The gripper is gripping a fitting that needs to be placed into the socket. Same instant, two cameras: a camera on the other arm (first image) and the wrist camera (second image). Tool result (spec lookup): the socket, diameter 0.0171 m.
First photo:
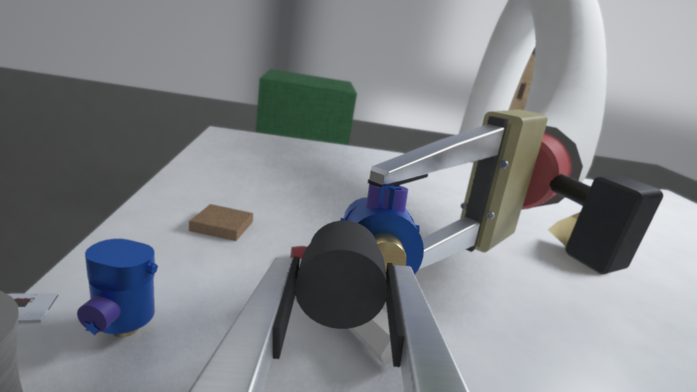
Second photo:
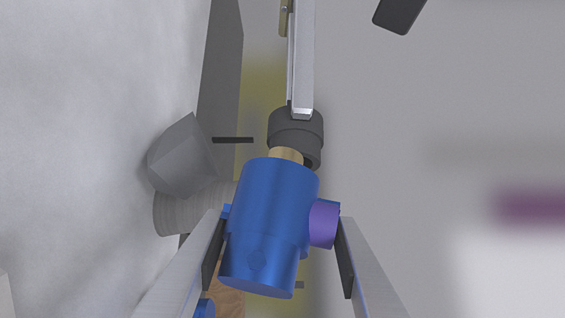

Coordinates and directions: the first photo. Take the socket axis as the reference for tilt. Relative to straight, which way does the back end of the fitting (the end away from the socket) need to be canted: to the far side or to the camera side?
Camera side
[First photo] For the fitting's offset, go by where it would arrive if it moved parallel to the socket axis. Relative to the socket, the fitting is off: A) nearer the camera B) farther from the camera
B
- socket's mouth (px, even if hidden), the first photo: (343, 251)
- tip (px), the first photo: (386, 260)
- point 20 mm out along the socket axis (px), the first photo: (345, 227)
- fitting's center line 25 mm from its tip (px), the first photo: (381, 239)
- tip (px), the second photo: (285, 156)
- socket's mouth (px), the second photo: (294, 164)
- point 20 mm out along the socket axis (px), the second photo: (293, 205)
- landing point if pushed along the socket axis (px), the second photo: (286, 146)
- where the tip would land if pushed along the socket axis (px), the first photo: (386, 267)
